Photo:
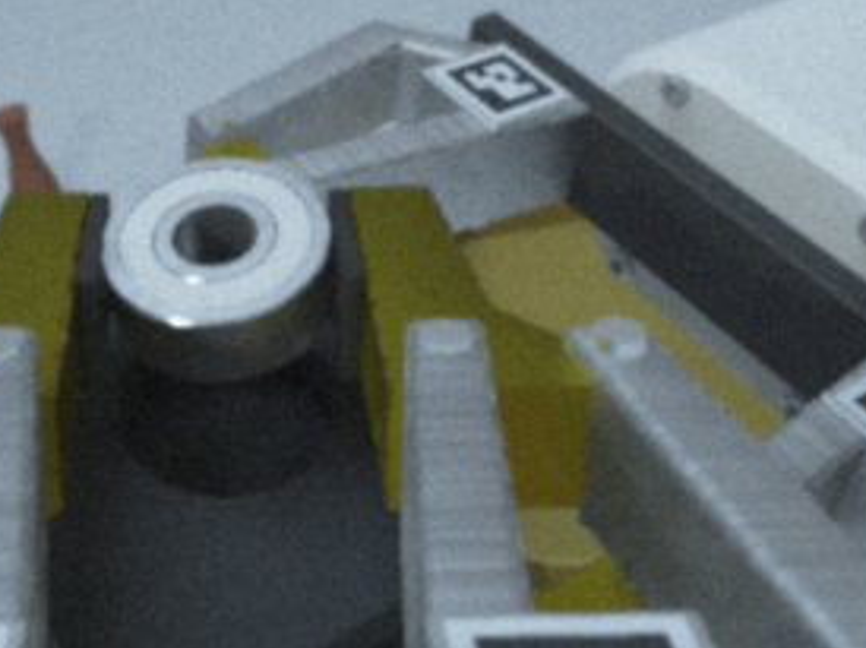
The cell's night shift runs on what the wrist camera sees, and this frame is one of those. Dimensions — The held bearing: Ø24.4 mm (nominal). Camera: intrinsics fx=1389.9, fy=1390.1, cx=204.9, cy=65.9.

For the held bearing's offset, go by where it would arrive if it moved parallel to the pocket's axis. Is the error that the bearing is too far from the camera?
Yes
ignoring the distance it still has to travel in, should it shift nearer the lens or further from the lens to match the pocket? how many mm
nearer the lens, 4.8 mm
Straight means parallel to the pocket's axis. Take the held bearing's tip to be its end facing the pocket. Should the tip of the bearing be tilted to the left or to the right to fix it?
The tip should be tilted to the left.
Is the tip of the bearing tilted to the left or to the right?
The tip is tilted to the right.
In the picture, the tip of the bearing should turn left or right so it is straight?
left
